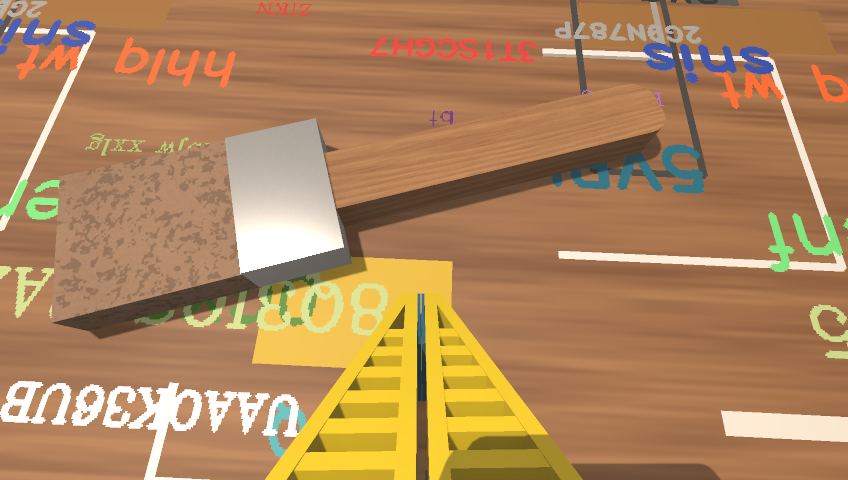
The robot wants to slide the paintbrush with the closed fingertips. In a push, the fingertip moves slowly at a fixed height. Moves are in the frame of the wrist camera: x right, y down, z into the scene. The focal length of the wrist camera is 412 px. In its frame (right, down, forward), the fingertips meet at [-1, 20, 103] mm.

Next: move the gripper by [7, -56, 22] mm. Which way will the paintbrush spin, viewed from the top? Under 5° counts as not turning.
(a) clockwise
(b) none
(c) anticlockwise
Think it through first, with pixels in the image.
The push goes from [421, 319] to [445, 122].
In the image, it goes mostly up.
The center of mass is at [331, 191].
The push's line passes right of the center of mass.
Pushing up, right of the center of mass, turns it counterclockwise.
Answer: c

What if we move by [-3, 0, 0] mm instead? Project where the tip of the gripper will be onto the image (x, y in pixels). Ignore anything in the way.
[409, 319]
